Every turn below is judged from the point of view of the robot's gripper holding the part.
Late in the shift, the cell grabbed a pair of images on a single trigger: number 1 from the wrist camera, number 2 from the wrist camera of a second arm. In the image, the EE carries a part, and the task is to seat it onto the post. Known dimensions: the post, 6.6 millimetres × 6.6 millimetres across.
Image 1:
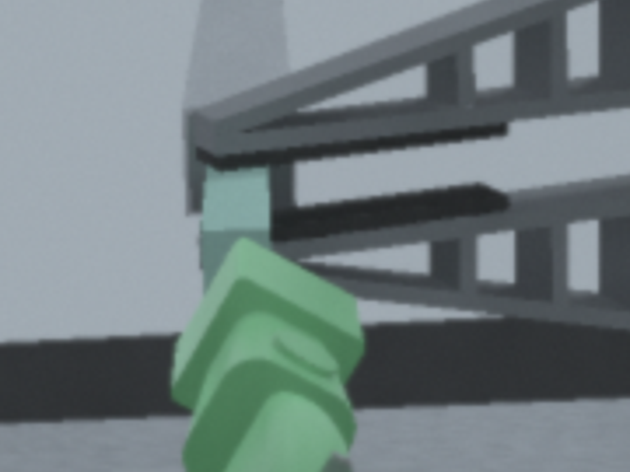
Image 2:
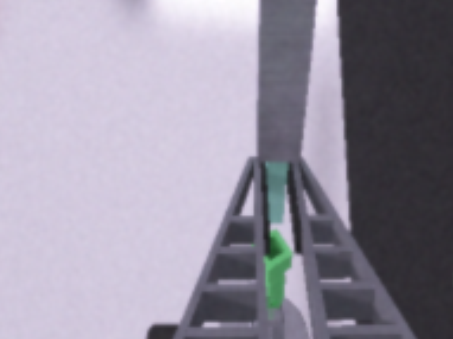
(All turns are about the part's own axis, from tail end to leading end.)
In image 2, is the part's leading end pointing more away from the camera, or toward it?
Toward
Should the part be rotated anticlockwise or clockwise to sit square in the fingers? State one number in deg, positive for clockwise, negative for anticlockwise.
-31
